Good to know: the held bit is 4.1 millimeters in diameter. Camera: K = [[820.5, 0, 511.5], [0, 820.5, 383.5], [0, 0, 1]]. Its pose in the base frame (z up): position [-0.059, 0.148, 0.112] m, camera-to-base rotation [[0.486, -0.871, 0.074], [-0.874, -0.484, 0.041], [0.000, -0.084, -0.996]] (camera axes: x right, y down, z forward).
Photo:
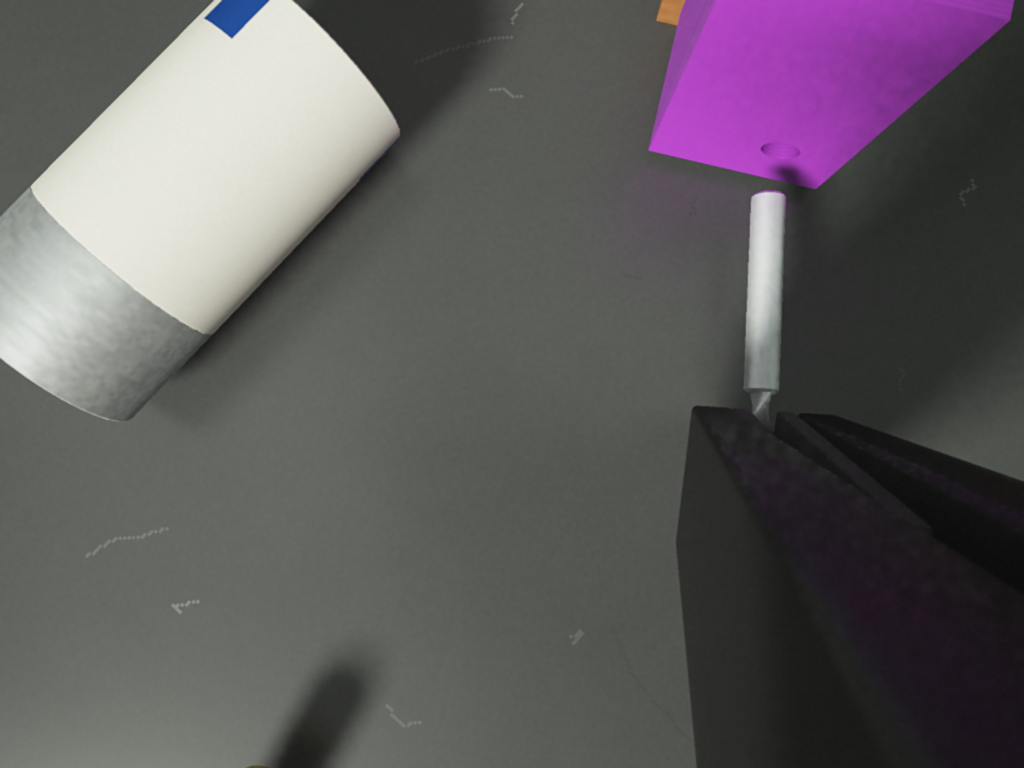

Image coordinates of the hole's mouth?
(780, 150)

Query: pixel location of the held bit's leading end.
(768, 194)

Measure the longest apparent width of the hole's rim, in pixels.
40 px

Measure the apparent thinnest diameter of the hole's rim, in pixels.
16 px

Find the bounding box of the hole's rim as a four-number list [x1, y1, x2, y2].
[760, 142, 800, 159]

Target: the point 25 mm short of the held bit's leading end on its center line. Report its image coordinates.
(761, 393)

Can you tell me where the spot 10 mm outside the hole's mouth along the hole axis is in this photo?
(763, 227)

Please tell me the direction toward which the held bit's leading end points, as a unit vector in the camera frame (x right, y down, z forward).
[0.07, -0.99, 0.10]

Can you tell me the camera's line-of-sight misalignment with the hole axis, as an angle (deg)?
67°

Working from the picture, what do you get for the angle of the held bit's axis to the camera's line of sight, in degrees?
71°

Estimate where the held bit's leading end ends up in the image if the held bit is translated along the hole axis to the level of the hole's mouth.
(778, 151)

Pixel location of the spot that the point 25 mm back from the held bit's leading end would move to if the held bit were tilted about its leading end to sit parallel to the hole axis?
(726, 389)

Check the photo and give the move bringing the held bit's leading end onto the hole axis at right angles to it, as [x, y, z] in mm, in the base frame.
[0.1, -0.2, 0.2]

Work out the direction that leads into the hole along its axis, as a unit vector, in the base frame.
[0.96, 0.27, 0.00]

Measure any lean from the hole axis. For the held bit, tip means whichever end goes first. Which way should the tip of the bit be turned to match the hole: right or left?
Right

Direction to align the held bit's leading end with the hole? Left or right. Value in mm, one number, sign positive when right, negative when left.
+0.2

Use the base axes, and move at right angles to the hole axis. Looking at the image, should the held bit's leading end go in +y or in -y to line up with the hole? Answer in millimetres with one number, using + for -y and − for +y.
+0.2

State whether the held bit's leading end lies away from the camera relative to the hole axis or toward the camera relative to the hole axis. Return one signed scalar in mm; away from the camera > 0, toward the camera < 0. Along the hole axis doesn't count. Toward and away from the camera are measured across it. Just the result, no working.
+0.2
